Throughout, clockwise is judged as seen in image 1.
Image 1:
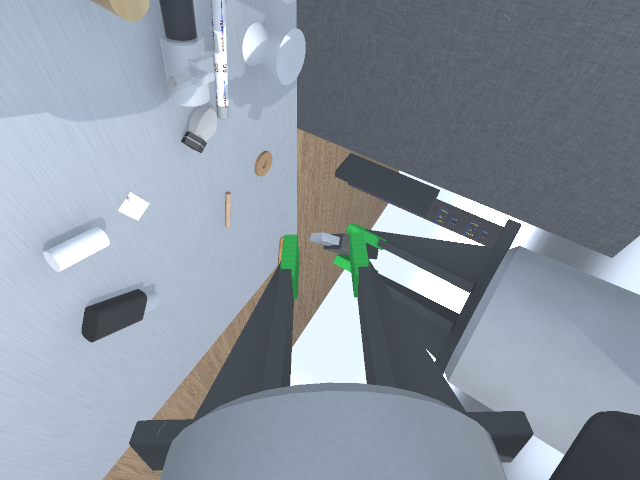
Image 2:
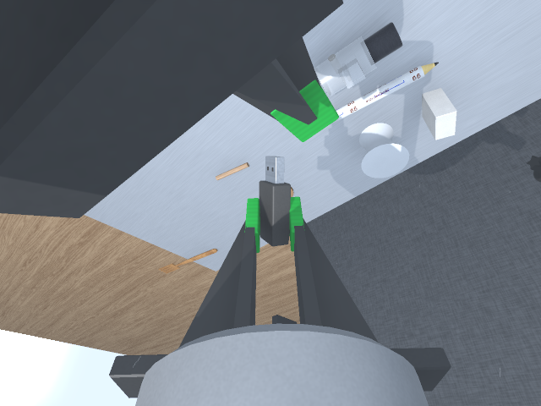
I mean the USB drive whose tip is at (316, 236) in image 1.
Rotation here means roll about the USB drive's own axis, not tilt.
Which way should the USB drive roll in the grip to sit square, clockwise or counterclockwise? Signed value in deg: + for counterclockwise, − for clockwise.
-24
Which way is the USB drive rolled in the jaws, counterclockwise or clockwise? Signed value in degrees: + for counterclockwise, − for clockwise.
24
